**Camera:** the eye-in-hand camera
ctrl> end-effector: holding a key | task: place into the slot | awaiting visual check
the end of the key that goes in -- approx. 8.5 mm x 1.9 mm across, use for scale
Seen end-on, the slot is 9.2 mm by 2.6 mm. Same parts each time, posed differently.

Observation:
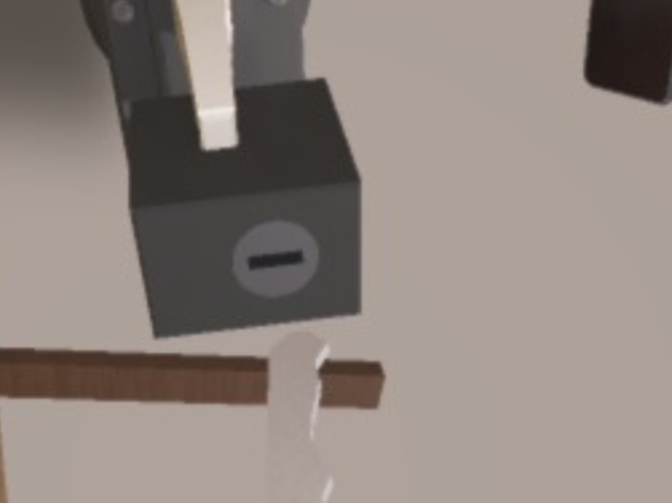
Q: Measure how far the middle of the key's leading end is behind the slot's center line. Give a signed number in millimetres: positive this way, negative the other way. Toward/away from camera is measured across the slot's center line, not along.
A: -1.8

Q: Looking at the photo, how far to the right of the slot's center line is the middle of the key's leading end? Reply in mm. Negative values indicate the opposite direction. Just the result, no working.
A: +1.3

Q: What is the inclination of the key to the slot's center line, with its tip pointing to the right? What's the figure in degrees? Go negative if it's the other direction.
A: +8

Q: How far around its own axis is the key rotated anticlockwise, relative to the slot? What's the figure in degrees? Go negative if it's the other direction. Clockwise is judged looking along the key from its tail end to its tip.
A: +6

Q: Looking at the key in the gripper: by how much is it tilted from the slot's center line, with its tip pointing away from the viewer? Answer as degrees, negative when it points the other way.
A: -5
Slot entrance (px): (275, 259)
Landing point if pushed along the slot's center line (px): (281, 249)

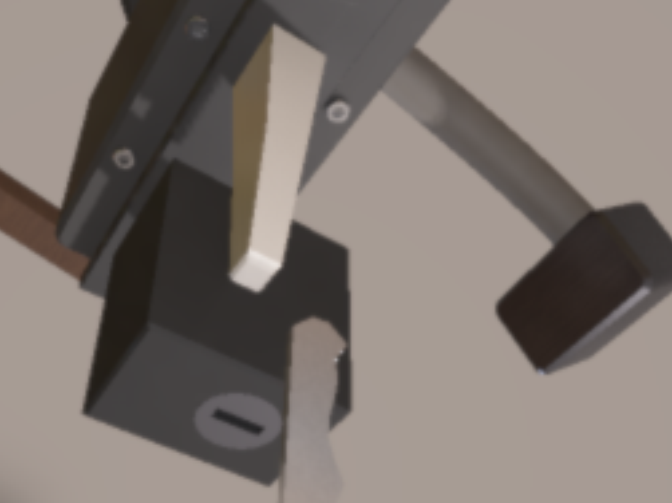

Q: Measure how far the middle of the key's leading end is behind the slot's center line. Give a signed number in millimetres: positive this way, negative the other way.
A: -23.4

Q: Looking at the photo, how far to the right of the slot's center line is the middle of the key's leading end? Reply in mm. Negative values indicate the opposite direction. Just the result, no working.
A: +11.7

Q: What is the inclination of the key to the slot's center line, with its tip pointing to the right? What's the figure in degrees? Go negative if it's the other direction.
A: +1

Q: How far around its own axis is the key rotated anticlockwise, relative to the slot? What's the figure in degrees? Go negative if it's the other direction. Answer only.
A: +8

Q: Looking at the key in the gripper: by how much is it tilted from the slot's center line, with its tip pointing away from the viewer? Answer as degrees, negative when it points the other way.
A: -1
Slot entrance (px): (238, 422)
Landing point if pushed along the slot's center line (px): (318, 323)

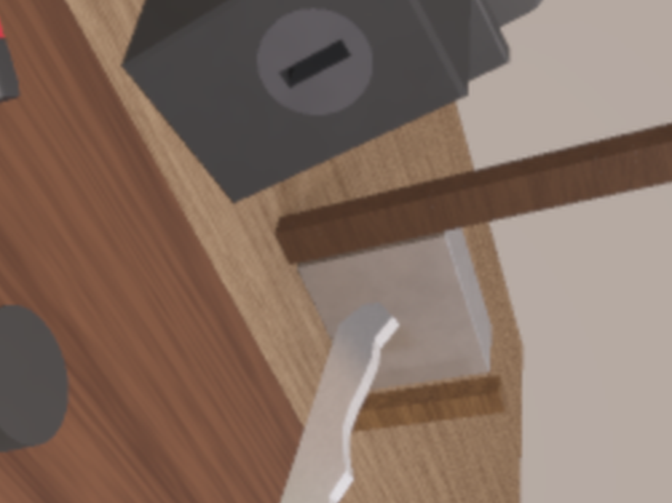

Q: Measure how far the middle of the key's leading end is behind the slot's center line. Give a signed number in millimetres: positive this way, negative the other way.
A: +26.4

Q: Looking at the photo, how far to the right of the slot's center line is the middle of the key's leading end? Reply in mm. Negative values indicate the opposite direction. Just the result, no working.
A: +11.8

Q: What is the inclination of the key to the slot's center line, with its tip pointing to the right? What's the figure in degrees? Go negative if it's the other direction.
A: +9

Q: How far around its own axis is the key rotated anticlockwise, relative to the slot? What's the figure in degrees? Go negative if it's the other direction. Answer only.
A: -2

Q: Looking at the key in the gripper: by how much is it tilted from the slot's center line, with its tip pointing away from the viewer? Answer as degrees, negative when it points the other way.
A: -7
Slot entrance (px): (314, 64)
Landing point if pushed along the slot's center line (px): (380, 234)

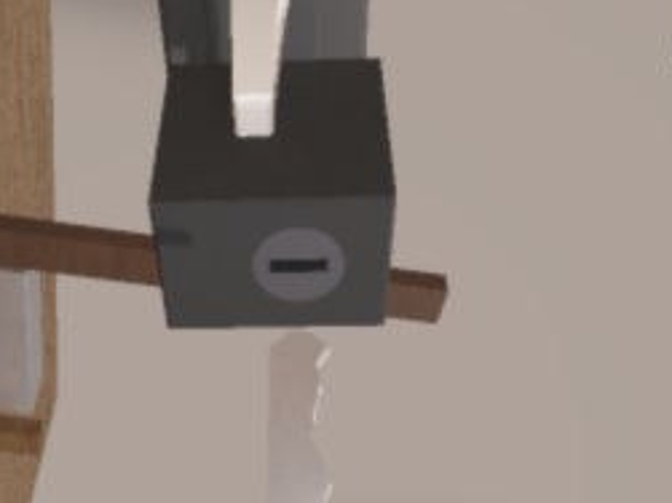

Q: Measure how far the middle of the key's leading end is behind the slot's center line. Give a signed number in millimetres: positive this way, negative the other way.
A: 0.0

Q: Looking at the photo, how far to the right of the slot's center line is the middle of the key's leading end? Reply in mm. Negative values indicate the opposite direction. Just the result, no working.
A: 0.0

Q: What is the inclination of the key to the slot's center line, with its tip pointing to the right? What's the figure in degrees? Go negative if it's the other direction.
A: 0

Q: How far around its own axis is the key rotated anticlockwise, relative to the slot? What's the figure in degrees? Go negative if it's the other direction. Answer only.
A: 0

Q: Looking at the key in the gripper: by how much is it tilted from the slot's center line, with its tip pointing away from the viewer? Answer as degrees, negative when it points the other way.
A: 0
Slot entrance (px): (298, 265)
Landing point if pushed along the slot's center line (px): (298, 265)

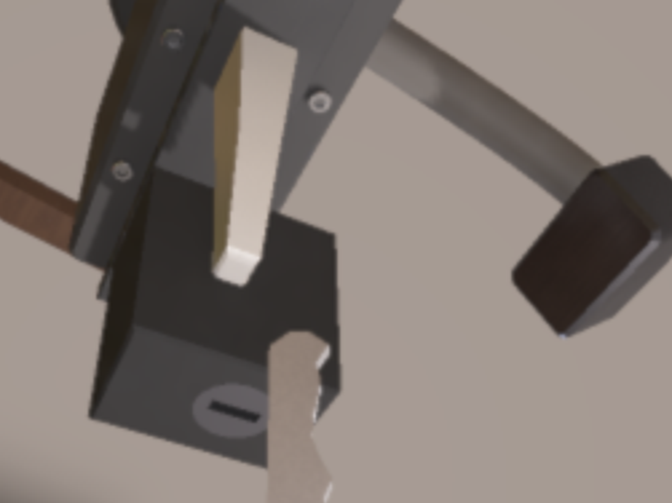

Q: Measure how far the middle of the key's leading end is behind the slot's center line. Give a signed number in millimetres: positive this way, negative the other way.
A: -25.2

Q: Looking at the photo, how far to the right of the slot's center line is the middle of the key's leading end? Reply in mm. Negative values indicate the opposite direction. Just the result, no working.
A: +10.0

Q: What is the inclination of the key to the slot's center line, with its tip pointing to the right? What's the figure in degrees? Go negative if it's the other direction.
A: 0

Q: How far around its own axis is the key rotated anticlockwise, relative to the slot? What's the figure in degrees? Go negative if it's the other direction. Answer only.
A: +27

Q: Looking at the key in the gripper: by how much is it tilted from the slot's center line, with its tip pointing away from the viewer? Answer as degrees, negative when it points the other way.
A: +3
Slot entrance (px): (234, 411)
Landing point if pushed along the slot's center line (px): (299, 307)

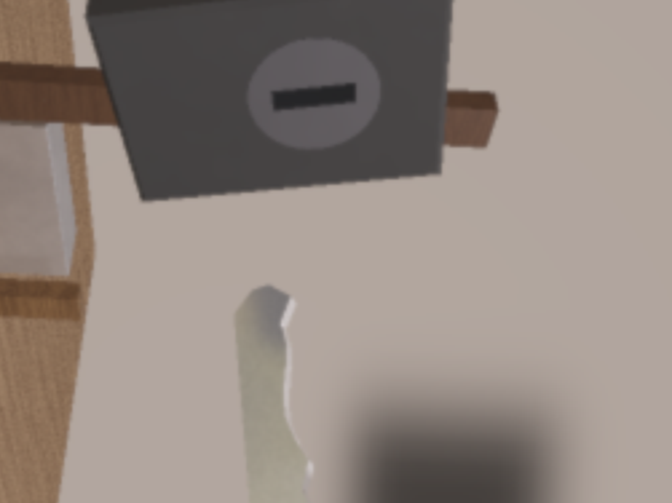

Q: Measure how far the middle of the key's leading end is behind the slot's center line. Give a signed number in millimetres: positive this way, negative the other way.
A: +31.3

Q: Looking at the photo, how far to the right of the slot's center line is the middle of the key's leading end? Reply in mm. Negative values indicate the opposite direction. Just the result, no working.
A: -6.6

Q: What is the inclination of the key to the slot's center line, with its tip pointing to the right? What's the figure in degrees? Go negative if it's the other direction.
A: -5

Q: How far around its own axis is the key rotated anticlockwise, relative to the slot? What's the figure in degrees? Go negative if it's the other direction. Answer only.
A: +16

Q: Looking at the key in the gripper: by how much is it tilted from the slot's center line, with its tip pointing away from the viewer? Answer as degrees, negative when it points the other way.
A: -6
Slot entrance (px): (313, 96)
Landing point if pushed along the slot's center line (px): (263, 286)
